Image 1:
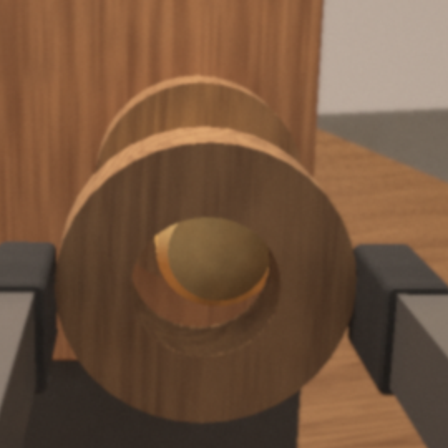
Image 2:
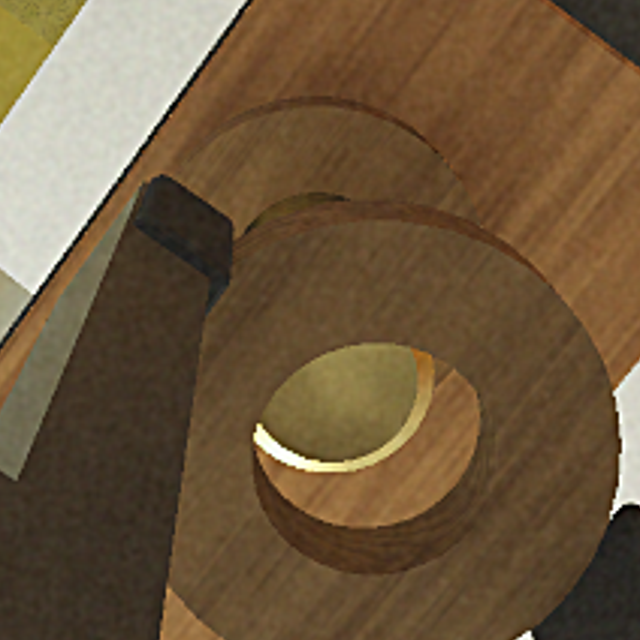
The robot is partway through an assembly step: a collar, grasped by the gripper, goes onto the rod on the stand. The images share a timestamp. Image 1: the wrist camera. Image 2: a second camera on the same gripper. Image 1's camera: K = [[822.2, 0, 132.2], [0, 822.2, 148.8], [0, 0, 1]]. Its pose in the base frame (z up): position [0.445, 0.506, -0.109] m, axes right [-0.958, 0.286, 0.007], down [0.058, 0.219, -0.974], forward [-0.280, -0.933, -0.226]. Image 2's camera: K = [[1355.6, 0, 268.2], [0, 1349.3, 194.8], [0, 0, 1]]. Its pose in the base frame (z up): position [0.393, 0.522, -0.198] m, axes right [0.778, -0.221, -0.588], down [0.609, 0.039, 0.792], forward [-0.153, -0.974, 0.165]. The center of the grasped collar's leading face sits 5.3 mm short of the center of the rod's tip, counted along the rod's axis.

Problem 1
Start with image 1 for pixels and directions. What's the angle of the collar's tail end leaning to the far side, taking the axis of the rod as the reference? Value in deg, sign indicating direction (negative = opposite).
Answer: 1
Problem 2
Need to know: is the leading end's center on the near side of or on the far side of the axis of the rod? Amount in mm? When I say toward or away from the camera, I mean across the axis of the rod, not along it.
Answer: near side, 1.1 mm
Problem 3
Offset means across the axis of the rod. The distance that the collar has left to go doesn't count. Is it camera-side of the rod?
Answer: Yes.
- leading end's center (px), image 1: (199, 262)
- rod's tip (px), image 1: (219, 252)
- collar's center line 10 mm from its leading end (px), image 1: (205, 285)
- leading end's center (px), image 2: (365, 421)
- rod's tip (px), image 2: (333, 383)
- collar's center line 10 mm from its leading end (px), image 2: (374, 456)
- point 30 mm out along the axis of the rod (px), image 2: (350, 498)
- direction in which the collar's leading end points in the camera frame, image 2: [-0.01, -0.19, 0.98]
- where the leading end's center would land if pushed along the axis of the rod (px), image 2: (362, 403)
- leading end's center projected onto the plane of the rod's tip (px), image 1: (197, 252)
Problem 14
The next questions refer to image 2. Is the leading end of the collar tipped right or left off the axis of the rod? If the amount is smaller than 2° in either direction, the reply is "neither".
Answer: neither
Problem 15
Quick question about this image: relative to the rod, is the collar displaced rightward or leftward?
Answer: It's displaced rightward.
